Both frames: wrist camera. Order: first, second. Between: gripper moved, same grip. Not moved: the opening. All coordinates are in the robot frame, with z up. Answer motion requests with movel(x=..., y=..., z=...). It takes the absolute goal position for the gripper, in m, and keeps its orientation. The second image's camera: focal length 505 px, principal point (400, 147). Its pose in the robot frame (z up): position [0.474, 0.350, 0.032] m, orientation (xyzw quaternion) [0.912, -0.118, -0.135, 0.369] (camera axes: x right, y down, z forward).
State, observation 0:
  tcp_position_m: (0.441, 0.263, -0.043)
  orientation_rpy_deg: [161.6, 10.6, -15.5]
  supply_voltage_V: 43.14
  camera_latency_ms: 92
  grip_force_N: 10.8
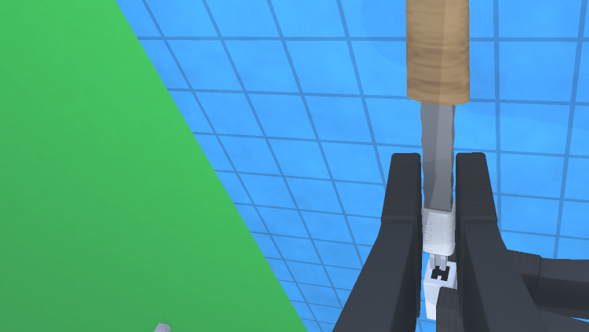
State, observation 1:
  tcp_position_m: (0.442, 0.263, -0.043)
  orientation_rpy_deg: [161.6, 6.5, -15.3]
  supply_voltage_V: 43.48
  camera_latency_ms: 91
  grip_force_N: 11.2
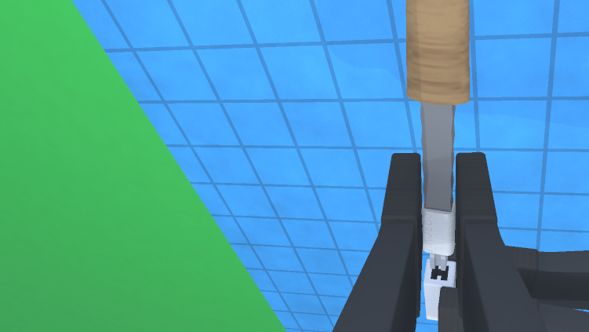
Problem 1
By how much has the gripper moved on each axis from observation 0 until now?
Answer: (0.001, 0.000, 0.000)
